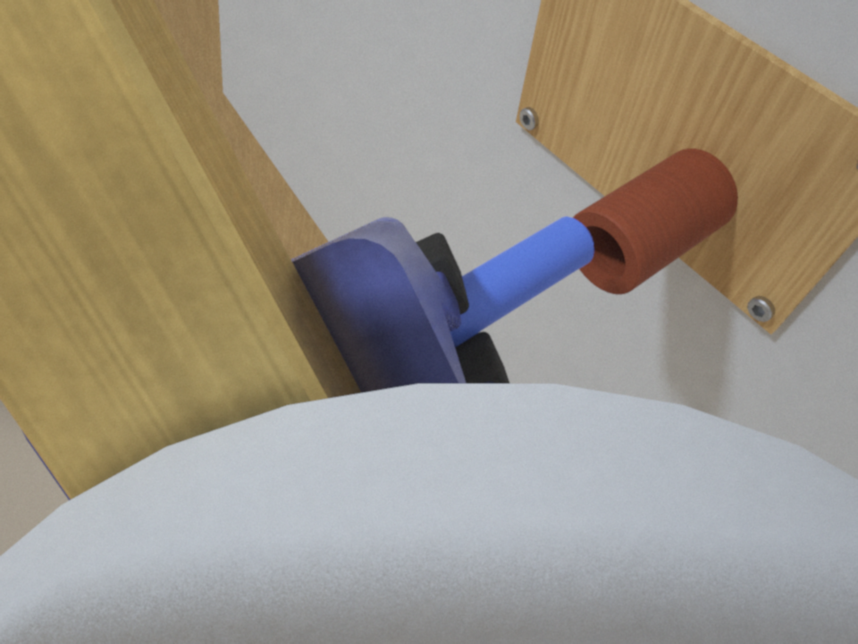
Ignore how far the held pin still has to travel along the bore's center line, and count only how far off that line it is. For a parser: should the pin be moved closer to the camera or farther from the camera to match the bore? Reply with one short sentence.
It should be moved farther from the camera.
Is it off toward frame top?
Yes
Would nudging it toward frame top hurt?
Yes
